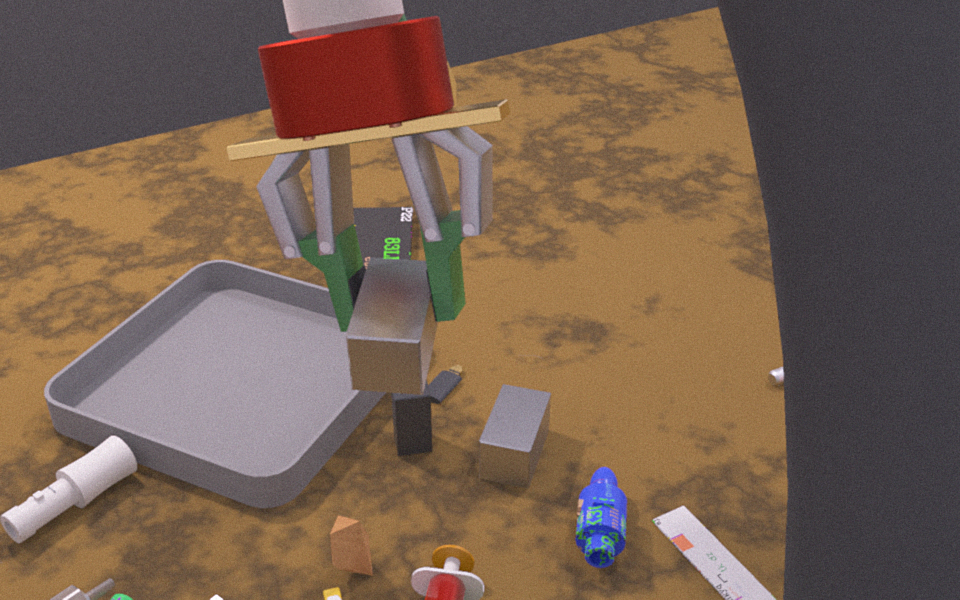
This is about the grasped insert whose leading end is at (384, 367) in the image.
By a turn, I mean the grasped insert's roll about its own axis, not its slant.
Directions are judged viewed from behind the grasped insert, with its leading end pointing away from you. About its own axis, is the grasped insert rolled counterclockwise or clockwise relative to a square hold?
counterclockwise

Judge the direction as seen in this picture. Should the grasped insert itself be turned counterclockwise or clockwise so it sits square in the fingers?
counterclockwise
